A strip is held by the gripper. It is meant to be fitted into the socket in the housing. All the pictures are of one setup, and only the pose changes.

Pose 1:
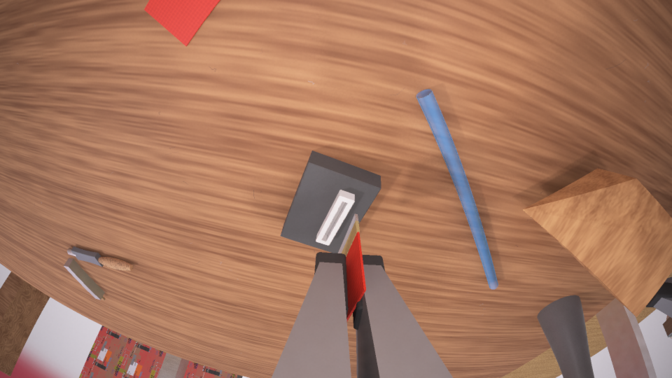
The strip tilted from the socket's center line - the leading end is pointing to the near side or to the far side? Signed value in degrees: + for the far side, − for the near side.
8
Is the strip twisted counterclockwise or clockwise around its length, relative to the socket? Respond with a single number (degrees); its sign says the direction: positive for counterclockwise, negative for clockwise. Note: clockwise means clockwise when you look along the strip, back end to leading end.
4
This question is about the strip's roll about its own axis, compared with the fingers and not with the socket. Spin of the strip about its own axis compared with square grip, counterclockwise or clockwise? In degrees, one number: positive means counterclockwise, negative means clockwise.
-13
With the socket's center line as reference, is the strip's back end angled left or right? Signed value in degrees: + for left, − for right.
-5
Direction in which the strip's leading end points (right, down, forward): [-0.02, -0.52, 0.85]
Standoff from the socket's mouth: 10.3 mm

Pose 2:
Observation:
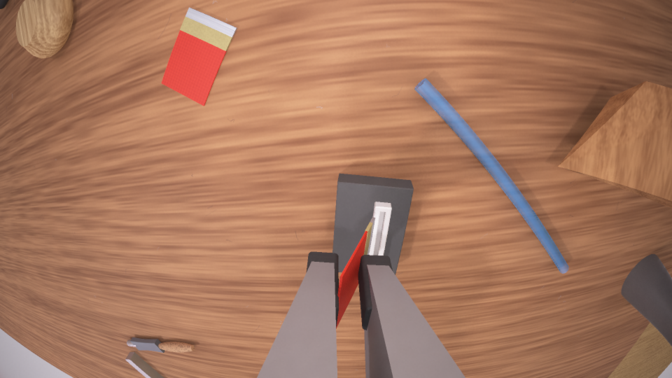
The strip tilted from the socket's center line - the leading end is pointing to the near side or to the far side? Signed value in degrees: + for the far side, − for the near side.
3
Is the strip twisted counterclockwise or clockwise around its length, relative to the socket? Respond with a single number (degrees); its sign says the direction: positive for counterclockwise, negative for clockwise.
-1
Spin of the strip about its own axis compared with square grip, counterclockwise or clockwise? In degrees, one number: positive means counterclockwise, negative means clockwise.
0
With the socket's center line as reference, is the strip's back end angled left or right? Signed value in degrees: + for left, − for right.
16
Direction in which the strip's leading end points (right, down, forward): [0.35, -0.38, 0.85]
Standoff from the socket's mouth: 6.2 mm

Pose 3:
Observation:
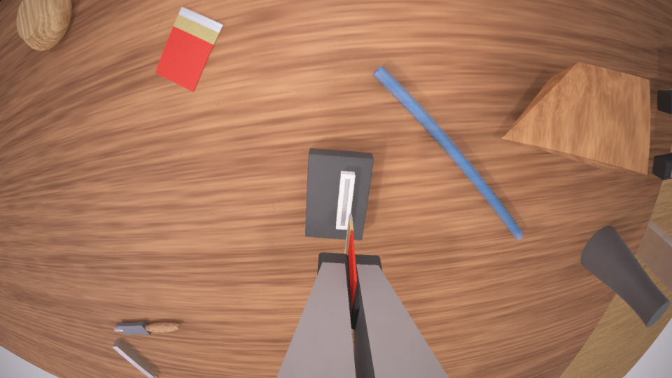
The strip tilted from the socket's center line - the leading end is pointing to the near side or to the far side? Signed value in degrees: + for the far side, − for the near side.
0
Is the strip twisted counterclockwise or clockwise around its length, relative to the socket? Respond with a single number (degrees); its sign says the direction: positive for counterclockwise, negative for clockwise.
0
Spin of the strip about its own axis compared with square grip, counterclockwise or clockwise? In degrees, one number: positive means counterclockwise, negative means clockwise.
0
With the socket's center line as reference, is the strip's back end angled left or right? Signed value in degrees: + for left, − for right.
0
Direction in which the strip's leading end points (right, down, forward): [0.00, -0.44, 0.90]
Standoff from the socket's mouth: 29.4 mm

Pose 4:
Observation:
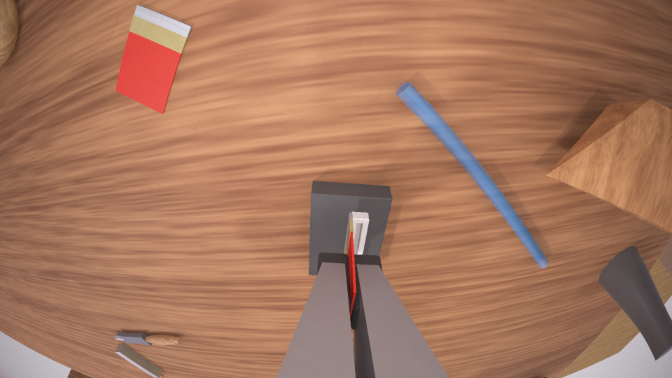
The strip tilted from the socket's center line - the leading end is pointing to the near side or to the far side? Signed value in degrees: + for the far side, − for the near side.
0
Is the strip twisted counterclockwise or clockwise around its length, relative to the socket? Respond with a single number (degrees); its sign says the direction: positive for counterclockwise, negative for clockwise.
0
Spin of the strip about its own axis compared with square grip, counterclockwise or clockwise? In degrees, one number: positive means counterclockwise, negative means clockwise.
0
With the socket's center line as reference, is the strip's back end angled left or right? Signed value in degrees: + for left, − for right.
0
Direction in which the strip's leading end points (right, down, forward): [0.01, -0.56, 0.83]
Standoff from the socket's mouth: 0.2 mm

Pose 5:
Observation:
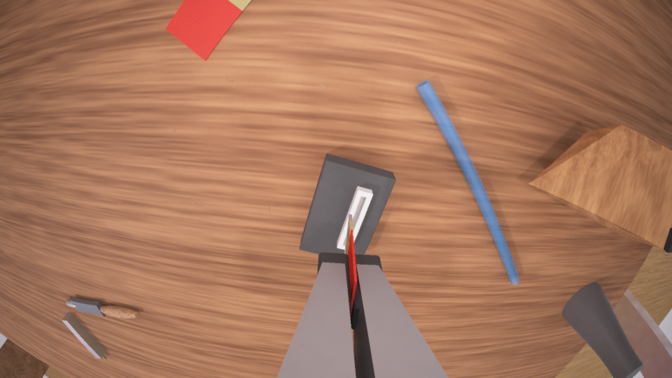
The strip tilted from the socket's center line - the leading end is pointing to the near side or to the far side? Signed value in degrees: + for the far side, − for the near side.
0
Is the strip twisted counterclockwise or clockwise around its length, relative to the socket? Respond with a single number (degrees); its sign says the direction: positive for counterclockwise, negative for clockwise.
12
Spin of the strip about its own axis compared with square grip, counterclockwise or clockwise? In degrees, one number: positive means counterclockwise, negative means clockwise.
0
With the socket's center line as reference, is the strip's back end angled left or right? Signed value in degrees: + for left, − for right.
0
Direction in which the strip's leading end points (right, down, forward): [0.00, -0.44, 0.90]
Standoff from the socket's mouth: 11.6 mm

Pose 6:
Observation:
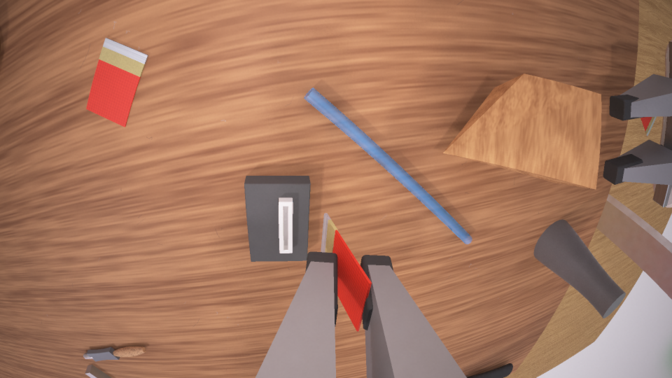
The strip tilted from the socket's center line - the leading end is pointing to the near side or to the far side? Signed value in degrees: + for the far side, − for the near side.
-4
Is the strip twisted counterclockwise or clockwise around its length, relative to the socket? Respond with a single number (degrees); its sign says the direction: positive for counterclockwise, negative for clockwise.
0
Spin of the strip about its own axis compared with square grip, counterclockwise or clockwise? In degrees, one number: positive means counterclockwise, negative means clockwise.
-1
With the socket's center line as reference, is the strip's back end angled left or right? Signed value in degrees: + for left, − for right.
-13
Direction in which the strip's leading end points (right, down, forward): [-0.38, -0.49, 0.79]
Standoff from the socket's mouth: 25.1 mm

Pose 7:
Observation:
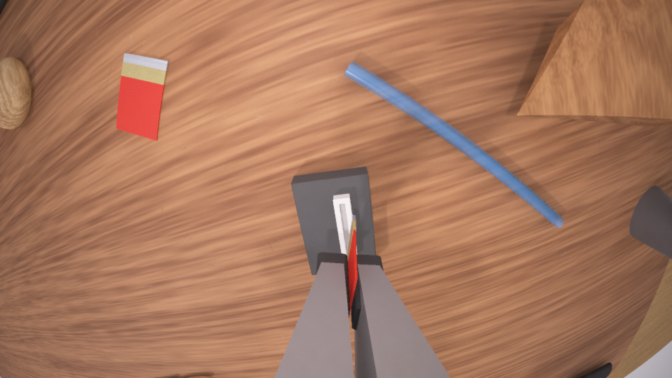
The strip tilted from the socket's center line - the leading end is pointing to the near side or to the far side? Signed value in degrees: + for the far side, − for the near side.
0
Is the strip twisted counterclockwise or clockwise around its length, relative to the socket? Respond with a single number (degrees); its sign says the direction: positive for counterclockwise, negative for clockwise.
-15
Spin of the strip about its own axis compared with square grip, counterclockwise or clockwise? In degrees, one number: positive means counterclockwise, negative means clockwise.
-2
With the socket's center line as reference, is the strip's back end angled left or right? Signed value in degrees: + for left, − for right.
2
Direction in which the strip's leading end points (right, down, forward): [0.03, -0.41, 0.91]
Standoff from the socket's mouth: 4.4 mm

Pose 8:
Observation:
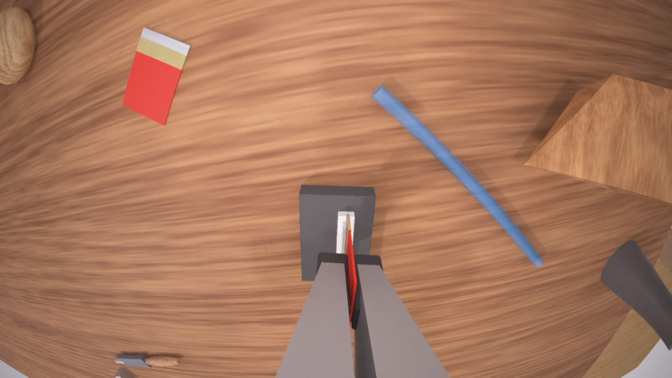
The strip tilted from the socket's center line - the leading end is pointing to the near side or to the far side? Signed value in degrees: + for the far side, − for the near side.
-1
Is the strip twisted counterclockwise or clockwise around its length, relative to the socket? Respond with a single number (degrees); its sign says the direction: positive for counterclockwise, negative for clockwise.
-1
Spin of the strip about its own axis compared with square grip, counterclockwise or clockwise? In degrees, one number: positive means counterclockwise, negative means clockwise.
1
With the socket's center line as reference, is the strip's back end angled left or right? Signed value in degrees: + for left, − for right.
-1
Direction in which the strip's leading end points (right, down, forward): [-0.03, -0.46, 0.89]
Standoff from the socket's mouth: 4.2 mm
